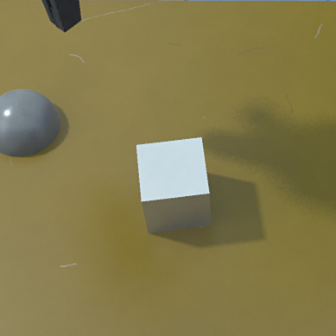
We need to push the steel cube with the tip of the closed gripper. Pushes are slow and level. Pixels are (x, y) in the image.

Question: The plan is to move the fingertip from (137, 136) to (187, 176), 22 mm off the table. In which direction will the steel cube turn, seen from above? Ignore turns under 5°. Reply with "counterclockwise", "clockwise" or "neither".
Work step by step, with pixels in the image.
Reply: In the image, it goes mostly right.
The center of mass is at (174, 185).
The push's line passes above the center of mass.
Pushing right, above the center of mass, turns it clockwise.
Answer: clockwise
